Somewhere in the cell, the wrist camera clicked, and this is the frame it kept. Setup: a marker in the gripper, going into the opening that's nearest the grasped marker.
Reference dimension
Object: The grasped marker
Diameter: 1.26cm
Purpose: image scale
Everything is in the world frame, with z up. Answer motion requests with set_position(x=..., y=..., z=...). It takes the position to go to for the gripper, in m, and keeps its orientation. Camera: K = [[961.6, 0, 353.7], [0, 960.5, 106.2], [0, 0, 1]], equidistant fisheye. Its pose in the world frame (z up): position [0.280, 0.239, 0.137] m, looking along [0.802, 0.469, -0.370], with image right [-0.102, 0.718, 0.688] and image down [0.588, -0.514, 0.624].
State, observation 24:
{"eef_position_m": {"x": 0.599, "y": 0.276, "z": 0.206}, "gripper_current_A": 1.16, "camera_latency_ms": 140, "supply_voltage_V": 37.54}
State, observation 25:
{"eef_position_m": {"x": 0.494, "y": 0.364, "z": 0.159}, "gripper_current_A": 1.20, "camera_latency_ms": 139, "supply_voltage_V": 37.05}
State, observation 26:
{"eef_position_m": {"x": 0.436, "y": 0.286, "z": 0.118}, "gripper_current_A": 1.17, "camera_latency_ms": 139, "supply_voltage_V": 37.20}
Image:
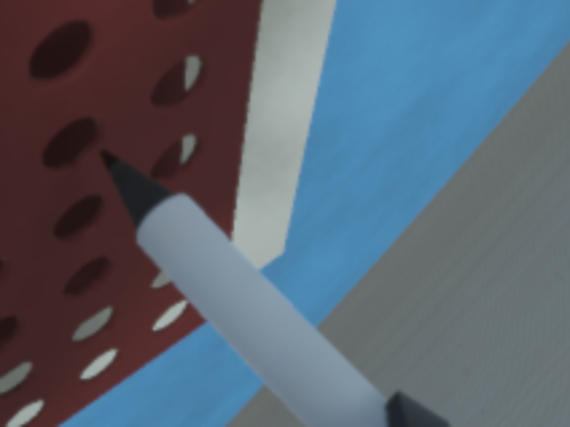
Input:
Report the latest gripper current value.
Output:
1.17 A
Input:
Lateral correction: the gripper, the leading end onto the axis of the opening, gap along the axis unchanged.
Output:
set_position(x=0.441, y=0.284, z=0.118)
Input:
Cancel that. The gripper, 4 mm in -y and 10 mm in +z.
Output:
set_position(x=0.436, y=0.282, z=0.128)
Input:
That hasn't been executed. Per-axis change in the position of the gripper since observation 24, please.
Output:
{"x": -0.163, "y": 0.010, "z": -0.088}
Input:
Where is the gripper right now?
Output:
{"x": 0.436, "y": 0.286, "z": 0.118}
